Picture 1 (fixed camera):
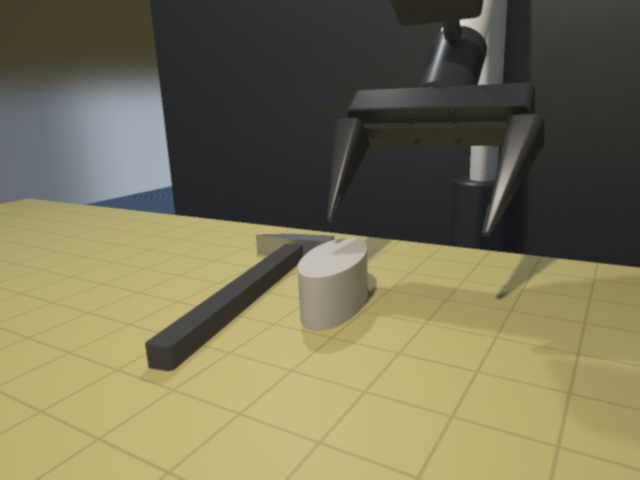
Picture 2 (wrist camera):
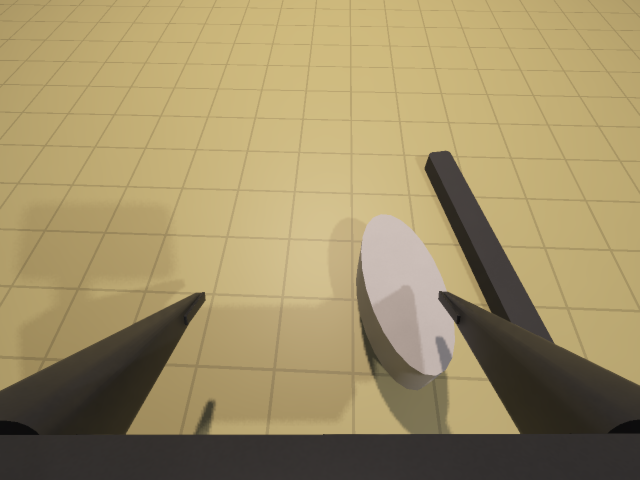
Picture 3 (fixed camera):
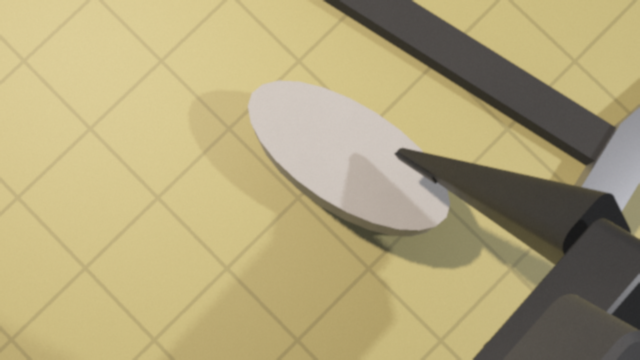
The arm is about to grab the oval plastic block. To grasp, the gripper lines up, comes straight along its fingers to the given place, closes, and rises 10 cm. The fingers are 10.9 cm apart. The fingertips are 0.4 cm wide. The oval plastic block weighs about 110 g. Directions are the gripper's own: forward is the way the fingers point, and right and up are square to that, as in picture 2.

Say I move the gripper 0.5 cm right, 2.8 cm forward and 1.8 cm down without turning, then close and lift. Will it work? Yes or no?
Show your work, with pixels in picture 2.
Open fingertips: [234, 302] and [428, 301]
Their height above the table: 2.6 cm
Way in: a finger hits the oval plastic block at [439, 320].
Answer: No

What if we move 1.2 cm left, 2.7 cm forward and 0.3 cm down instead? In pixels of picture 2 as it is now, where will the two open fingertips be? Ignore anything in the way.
[199, 278] and [399, 277]

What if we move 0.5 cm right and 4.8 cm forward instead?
[239, 260] and [420, 260]

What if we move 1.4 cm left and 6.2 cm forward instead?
[214, 253] and [384, 253]

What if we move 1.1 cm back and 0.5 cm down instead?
[198, 317] and [445, 316]
